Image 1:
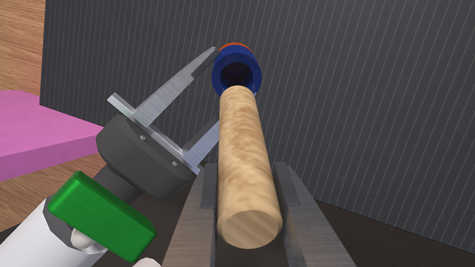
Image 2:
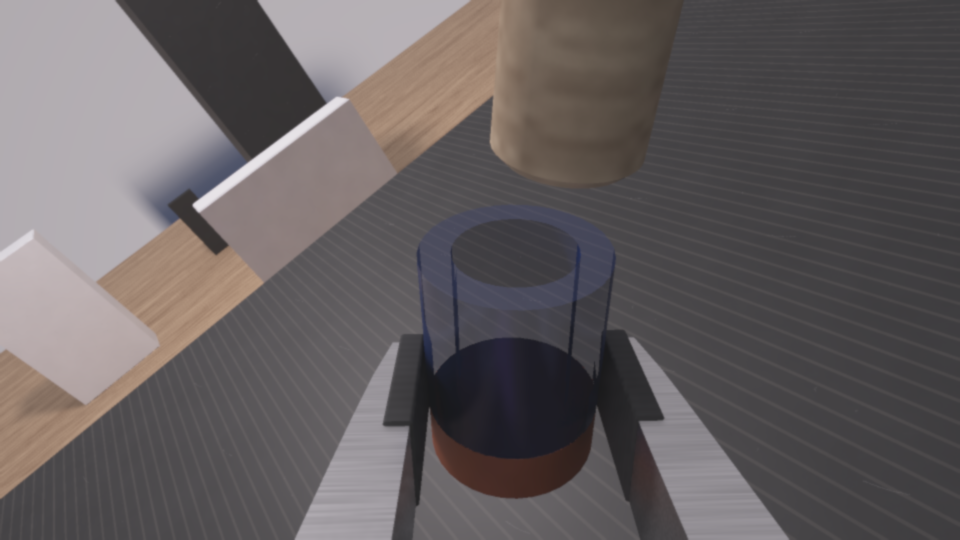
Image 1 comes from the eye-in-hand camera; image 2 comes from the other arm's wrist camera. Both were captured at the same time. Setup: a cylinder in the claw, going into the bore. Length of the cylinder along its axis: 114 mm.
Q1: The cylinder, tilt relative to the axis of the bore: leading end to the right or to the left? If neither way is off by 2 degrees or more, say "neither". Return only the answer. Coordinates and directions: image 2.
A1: Left
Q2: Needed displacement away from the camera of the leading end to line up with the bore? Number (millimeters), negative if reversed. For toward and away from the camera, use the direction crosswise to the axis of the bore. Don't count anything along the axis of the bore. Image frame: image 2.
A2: 6.2
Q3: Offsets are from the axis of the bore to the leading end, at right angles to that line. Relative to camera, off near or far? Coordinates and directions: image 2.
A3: Near
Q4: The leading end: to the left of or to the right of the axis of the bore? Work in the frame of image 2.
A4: Right
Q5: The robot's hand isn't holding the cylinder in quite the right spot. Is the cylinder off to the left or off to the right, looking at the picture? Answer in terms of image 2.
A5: It's off to the right.
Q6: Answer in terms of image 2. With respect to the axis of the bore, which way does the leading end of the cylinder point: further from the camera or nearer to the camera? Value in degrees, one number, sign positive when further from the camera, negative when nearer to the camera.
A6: 3
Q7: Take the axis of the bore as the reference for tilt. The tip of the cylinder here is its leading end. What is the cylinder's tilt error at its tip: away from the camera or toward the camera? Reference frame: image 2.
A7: The tip is off by 3° away from the camera.
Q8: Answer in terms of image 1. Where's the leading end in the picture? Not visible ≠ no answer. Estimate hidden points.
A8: (237, 101)
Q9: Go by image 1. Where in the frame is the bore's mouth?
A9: (236, 78)
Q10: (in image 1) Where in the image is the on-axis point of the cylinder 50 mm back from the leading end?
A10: (241, 138)
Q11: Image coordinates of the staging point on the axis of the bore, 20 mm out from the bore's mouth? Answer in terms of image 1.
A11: (237, 86)
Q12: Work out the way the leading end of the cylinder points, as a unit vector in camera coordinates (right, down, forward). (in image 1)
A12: [-0.04, -0.51, 0.86]
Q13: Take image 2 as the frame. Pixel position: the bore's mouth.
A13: (515, 250)
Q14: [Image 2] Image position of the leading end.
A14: (565, 157)
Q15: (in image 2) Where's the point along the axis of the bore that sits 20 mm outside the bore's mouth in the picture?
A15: (517, 152)
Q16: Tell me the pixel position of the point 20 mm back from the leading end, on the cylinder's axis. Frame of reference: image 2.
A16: (585, 29)
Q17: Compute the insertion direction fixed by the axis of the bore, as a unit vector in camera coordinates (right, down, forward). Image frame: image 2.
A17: [0.01, 0.83, 0.55]
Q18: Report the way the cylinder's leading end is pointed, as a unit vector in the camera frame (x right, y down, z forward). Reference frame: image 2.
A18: [-0.06, 0.80, 0.60]
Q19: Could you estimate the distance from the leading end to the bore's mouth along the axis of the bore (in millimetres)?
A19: 22.0 mm
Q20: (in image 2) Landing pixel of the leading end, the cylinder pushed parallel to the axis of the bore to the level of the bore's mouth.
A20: (557, 269)
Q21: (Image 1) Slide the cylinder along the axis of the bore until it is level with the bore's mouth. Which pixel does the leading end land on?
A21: (236, 91)
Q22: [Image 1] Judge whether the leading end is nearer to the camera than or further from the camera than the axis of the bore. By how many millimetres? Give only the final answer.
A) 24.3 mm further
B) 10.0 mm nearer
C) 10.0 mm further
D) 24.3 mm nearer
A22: C
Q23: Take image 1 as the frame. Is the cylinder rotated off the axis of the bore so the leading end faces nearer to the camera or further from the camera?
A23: Nearer
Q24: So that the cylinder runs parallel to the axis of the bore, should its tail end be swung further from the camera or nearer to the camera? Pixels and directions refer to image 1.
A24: Nearer
